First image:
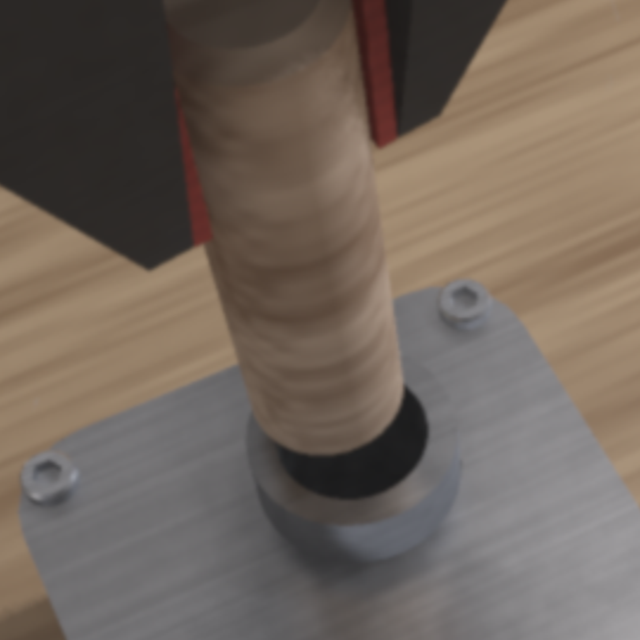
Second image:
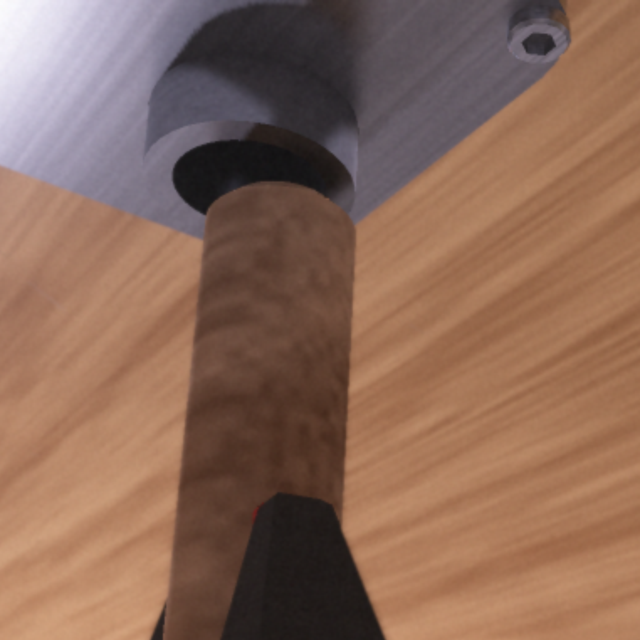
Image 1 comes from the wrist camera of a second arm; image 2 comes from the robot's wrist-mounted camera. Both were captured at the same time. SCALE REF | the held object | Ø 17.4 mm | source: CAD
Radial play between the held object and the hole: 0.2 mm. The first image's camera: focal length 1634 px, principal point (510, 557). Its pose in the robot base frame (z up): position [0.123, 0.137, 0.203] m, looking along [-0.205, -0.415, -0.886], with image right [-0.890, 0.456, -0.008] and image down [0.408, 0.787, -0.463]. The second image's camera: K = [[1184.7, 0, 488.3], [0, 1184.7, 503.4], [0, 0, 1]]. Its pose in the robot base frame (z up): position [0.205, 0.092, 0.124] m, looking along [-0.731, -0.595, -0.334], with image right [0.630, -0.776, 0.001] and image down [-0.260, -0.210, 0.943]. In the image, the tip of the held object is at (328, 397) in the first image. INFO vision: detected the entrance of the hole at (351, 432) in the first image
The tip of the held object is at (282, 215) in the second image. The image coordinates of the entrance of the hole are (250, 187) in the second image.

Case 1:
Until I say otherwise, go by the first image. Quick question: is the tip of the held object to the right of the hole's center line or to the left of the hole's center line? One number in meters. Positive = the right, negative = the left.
-0.0019
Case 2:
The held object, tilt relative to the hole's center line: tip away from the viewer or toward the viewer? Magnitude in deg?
1° away
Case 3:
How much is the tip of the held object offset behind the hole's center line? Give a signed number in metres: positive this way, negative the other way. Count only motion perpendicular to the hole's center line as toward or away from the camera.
0.0036
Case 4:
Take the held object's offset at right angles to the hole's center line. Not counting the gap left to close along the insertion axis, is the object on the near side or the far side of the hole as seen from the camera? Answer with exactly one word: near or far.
far
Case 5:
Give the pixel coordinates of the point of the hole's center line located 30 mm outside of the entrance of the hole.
(323, 272)
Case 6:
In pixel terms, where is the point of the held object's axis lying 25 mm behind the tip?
(300, 265)
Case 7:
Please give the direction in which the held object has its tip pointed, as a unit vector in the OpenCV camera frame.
[0.01, 0.44, 0.90]
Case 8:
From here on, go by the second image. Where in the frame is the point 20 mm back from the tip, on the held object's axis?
(271, 367)
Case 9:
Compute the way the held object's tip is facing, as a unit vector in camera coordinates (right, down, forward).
[0.00, -0.94, 0.35]
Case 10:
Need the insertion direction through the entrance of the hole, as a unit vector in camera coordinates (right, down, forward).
[0.00, -0.94, 0.33]
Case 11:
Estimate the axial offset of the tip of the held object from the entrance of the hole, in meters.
0.0027
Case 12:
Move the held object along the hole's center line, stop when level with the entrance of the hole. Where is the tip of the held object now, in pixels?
(283, 196)
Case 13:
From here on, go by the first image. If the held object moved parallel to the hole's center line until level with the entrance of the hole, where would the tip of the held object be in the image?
(330, 410)
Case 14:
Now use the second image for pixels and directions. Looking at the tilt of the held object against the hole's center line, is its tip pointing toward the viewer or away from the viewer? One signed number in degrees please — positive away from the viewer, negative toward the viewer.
1
